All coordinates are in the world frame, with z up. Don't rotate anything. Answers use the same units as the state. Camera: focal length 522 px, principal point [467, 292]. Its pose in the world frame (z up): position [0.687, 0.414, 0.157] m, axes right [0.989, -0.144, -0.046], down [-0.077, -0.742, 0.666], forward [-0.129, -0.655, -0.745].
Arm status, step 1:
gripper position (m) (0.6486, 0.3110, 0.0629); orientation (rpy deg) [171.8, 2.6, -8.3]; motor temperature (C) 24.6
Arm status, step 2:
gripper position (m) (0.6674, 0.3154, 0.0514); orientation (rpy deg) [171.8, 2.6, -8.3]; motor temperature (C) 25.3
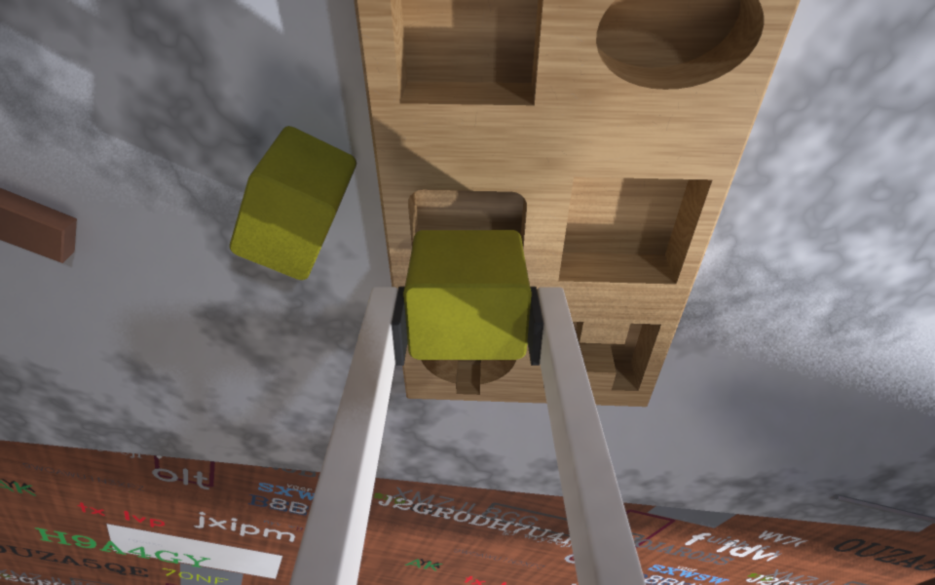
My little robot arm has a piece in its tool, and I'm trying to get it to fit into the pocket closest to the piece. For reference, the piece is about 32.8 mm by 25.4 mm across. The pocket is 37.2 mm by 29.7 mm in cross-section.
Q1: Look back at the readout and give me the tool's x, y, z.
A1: (0.6674, 0.3154, 0.0514)
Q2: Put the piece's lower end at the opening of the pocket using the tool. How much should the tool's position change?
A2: (0.0004, 0.0060, -0.0101)
